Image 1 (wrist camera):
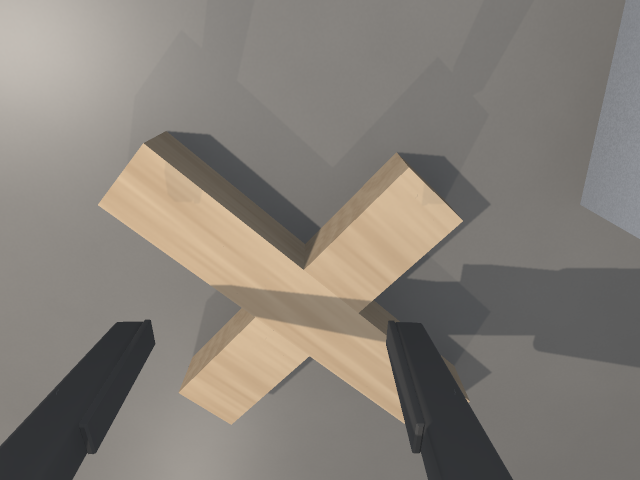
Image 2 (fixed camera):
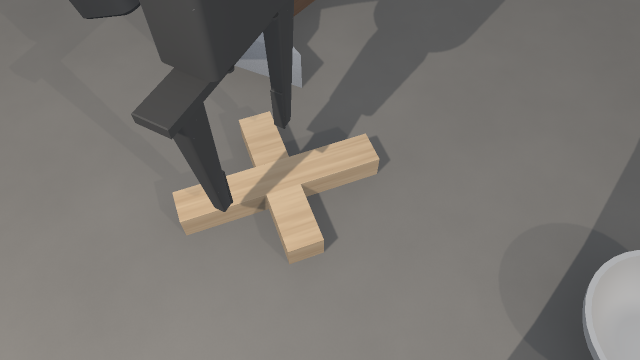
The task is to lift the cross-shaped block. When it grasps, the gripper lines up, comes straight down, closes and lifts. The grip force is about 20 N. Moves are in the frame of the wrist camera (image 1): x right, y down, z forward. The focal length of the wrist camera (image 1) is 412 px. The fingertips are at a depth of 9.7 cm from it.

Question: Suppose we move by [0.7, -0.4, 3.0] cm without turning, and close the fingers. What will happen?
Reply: It's held firmly, and lifts cleanly.

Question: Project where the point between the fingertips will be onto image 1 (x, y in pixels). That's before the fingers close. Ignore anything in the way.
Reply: [303, 296]

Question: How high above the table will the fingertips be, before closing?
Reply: 0.6 cm

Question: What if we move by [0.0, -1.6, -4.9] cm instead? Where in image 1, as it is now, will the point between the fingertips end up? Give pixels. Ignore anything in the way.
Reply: [220, 290]

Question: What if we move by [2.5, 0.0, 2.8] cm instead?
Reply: [362, 311]

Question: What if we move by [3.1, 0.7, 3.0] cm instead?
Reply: [381, 334]

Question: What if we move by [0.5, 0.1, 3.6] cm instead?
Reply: [298, 309]
